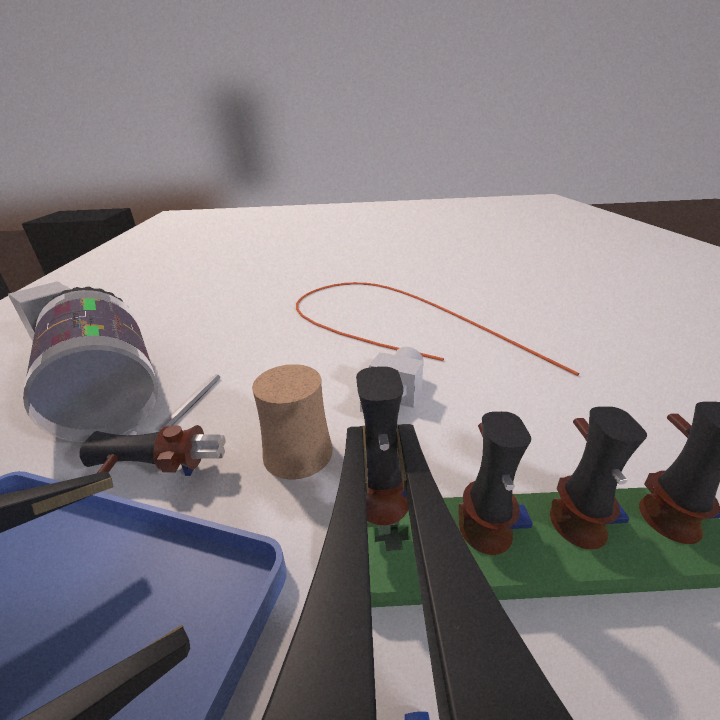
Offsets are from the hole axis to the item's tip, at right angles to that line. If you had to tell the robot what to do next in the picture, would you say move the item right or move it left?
I'd say move it right.
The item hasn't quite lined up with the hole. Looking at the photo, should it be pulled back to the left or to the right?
It should be pulled back to the right.
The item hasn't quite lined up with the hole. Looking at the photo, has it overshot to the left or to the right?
It has overshot to the left.
